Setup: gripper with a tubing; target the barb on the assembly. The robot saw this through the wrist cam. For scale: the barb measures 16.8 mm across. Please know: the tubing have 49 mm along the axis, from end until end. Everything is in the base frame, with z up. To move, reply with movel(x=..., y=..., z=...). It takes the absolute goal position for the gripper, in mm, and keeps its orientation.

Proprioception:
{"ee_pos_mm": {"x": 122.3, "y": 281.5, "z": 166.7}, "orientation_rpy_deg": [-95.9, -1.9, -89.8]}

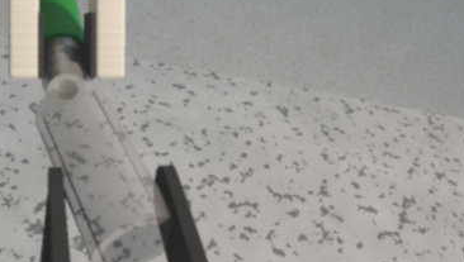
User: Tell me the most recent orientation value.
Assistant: [-95.9, -1.9, -89.8]

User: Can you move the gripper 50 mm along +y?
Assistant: movel(x=122.3, y=331.5, z=166.7)
